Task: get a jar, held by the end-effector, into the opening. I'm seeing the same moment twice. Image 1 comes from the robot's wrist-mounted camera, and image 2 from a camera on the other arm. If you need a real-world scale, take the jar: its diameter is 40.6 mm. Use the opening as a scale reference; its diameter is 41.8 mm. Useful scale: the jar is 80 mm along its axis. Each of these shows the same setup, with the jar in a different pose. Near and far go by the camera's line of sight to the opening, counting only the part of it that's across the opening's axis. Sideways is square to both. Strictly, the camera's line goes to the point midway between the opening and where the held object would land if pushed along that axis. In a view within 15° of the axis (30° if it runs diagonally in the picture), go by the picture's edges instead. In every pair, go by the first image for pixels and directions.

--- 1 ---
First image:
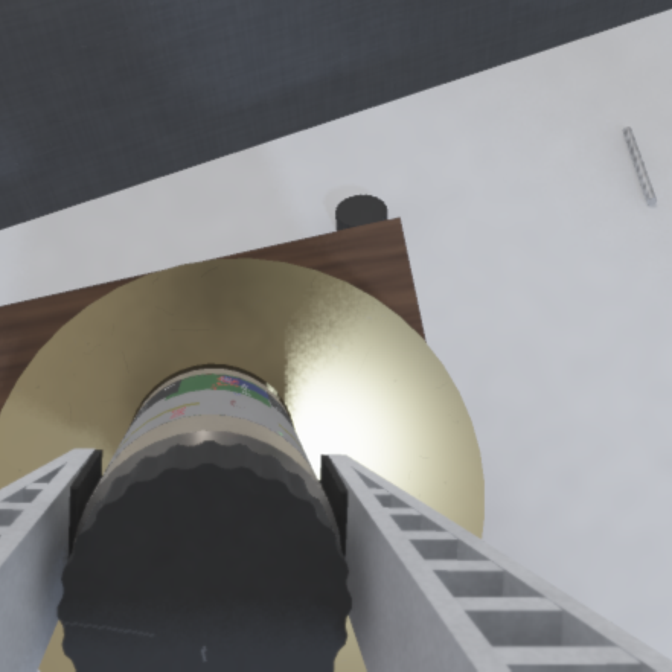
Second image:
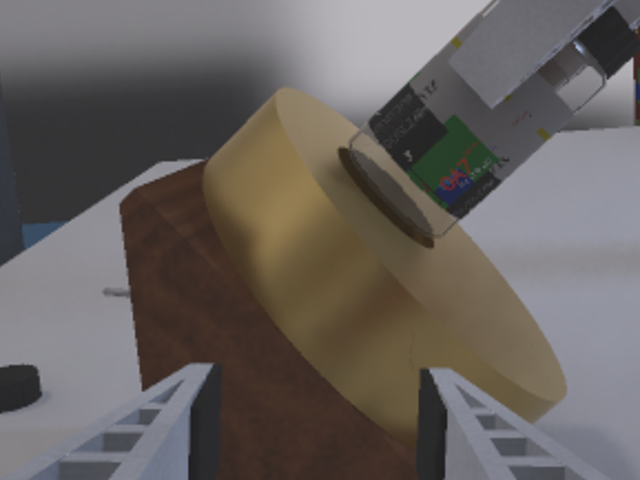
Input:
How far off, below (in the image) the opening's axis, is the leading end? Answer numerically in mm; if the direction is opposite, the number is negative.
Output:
0
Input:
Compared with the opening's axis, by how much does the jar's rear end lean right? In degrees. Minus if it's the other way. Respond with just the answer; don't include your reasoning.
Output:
0
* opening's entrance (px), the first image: [212, 447]
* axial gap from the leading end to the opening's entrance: 2 mm

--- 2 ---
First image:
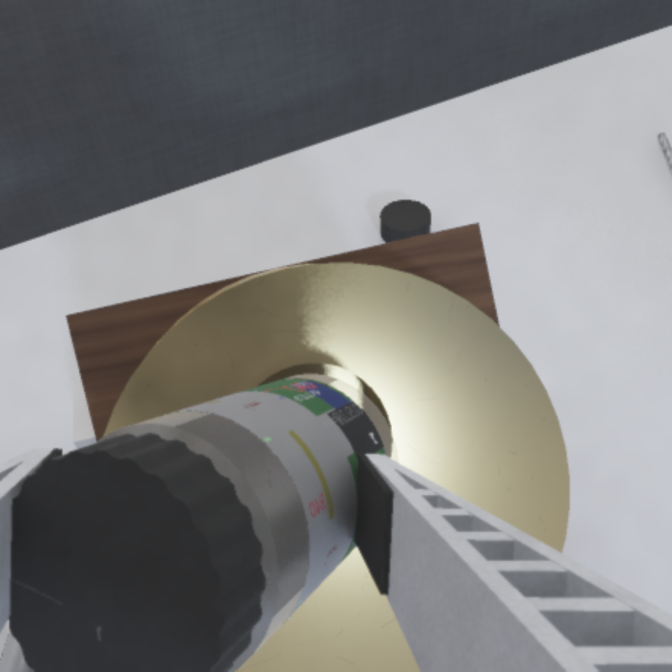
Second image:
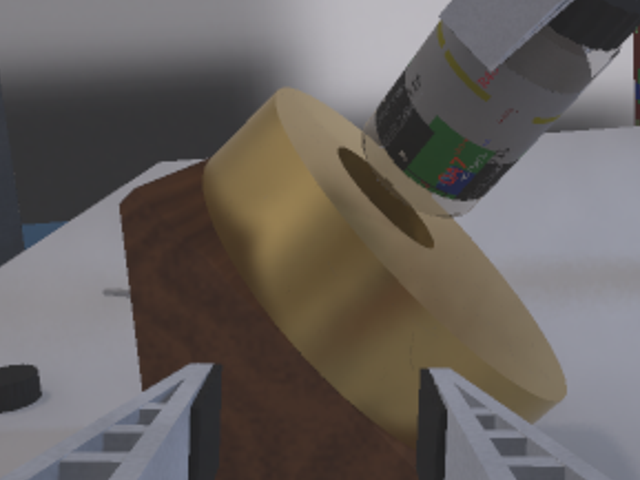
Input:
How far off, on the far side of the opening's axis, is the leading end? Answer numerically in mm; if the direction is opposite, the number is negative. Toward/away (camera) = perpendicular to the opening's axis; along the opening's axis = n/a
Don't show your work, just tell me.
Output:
0
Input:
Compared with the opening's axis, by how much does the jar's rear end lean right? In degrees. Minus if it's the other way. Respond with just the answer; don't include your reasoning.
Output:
-25
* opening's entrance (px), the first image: [313, 443]
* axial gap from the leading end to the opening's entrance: 14 mm

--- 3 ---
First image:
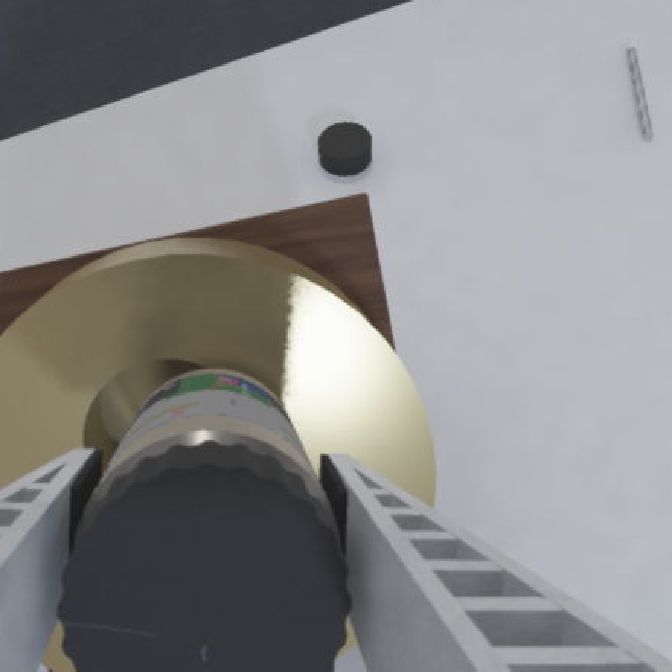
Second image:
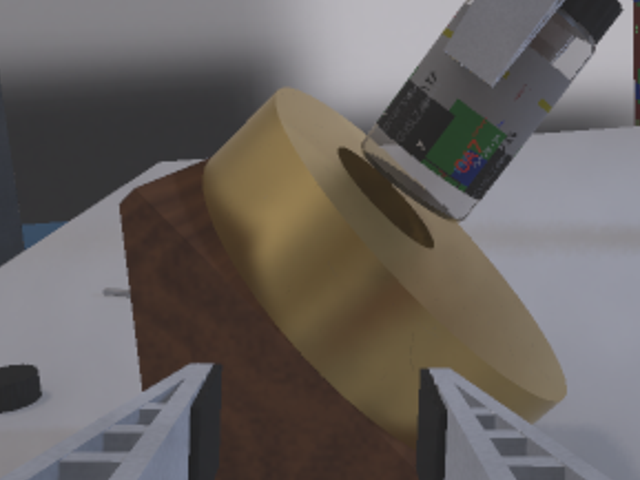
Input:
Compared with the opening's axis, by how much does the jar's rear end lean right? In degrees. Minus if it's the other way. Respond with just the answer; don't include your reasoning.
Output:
-1
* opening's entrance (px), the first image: [168, 439]
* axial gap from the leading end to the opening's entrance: 5 mm

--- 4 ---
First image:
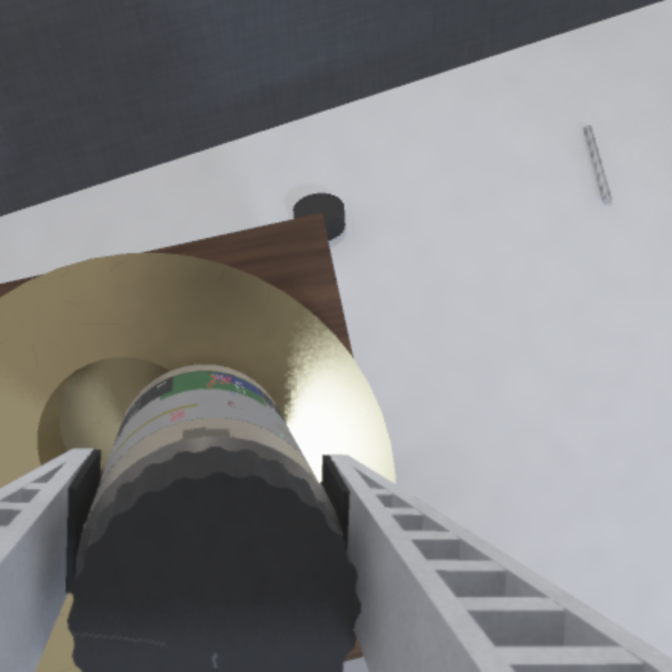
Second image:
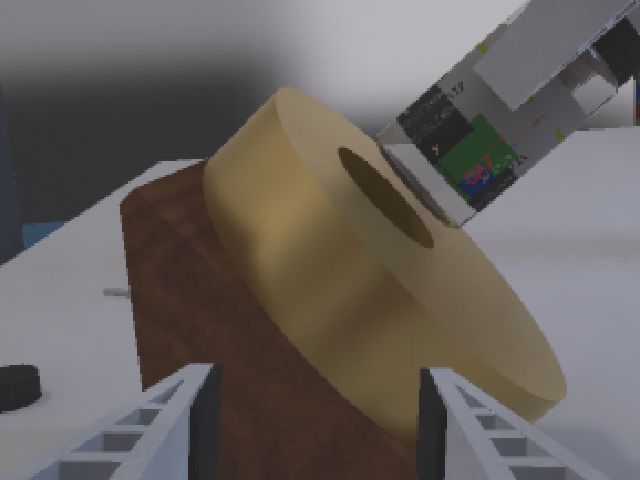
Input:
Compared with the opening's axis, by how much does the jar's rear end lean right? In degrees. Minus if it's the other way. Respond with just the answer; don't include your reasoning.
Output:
3
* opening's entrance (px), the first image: [123, 440]
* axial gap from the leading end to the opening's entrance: 5 mm

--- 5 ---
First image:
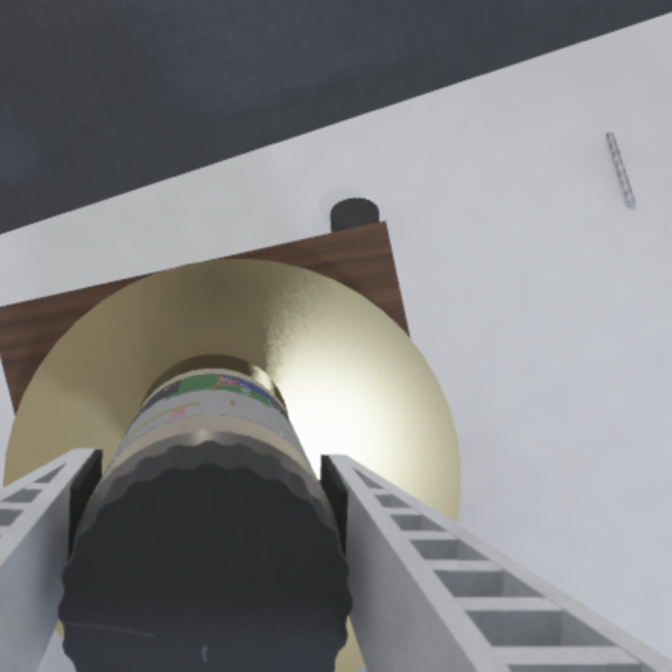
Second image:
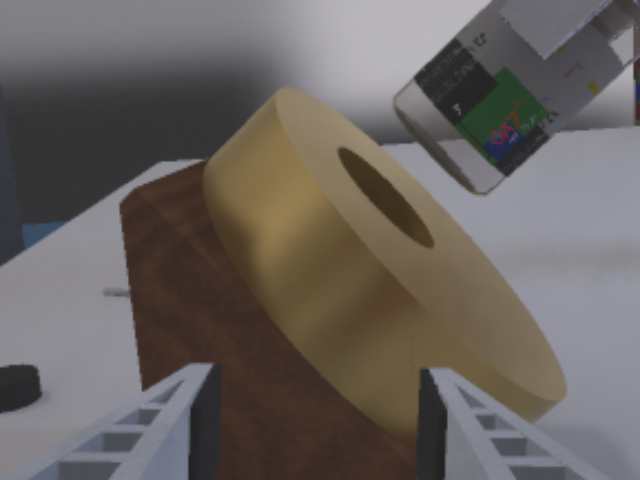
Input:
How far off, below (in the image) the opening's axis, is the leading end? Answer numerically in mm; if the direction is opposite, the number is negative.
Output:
0
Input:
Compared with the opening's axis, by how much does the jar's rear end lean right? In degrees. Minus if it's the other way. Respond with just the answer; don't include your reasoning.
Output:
0
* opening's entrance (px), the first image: [214, 430]
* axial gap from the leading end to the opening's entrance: 21 mm
